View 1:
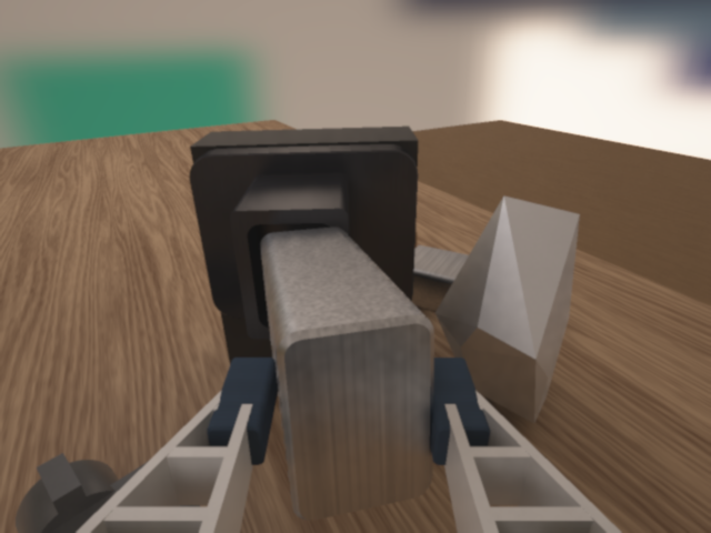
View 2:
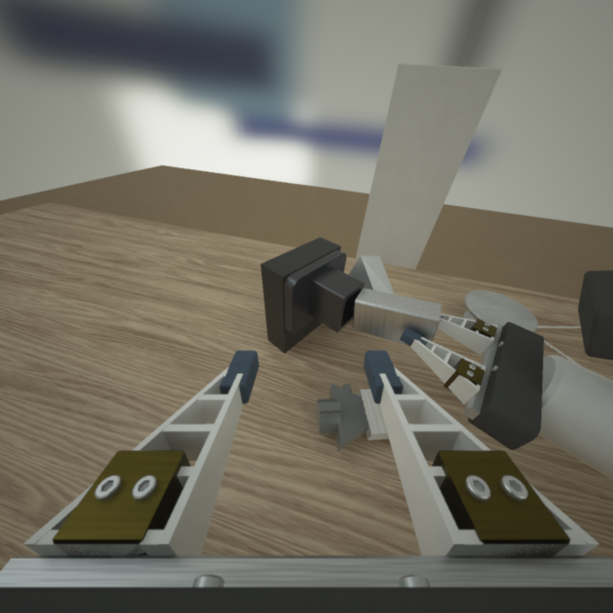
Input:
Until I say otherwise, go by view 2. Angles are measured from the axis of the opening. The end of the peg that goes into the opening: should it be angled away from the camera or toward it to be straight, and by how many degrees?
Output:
Away from the camera, 3°
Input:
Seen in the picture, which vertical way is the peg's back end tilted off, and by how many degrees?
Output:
Up, 16°
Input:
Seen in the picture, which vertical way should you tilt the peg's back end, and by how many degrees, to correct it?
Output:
Down, 16°
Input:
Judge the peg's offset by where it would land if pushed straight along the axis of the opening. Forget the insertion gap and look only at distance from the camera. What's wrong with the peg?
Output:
Too far from the camera.
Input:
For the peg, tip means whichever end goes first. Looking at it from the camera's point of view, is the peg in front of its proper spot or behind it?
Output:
behind
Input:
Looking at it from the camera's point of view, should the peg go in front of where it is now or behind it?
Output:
front
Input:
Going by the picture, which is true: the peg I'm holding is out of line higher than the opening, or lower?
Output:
higher
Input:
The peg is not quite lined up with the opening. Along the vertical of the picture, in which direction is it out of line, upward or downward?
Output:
Upward
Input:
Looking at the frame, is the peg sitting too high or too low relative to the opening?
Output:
Too high
